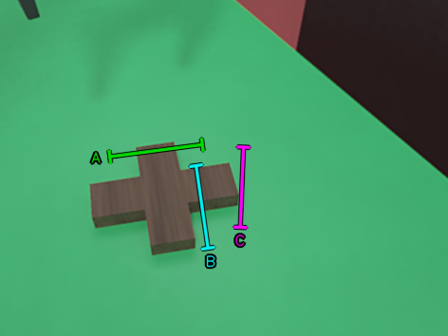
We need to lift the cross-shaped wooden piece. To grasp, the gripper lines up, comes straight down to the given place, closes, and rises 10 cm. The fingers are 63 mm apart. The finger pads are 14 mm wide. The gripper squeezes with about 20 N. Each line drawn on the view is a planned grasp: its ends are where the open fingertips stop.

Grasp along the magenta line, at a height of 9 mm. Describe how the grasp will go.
It slips out as the fingers close.
